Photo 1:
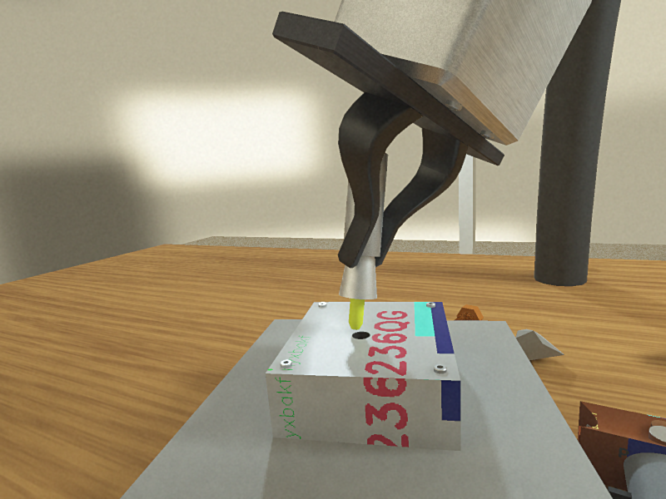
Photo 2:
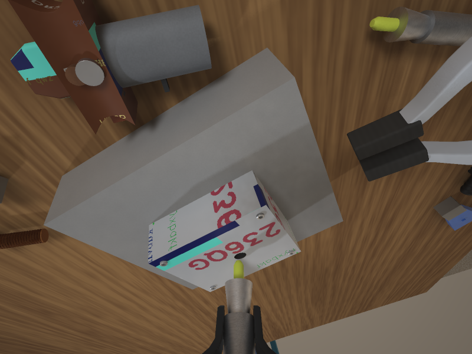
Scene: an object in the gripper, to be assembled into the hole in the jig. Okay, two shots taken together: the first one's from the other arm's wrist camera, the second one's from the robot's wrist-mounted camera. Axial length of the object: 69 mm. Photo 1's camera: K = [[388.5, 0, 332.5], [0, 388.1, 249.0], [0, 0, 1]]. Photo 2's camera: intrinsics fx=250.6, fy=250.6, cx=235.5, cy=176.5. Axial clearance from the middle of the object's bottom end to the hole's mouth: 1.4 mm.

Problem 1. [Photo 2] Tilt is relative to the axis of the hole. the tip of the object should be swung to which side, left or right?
left
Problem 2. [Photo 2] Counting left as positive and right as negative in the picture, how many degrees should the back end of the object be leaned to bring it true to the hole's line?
-13°
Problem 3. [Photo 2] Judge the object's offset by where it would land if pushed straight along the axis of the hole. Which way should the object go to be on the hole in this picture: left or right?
right
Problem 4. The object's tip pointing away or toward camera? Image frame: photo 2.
away
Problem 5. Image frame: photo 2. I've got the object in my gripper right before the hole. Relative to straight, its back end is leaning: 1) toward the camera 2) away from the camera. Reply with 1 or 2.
1
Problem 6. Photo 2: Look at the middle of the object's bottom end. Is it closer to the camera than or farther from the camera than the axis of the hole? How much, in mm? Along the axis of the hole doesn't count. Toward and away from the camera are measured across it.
Farther, 3 mm
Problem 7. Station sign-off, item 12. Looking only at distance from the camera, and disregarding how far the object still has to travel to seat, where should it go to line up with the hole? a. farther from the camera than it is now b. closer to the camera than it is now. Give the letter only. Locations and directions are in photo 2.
b
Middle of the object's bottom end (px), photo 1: (355, 328)
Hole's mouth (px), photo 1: (361, 335)
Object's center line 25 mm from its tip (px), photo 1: (360, 266)
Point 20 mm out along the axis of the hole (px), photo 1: (358, 286)
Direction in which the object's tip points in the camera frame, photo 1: [-0.08, 1.00, 0.04]
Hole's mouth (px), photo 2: (240, 255)
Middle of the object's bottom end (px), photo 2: (238, 261)
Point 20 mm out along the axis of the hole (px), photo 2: (249, 290)
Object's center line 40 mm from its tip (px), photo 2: (239, 341)
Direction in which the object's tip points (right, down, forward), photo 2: [0.00, -0.70, 0.72]
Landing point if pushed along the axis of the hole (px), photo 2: (238, 259)
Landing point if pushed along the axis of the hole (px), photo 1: (355, 332)
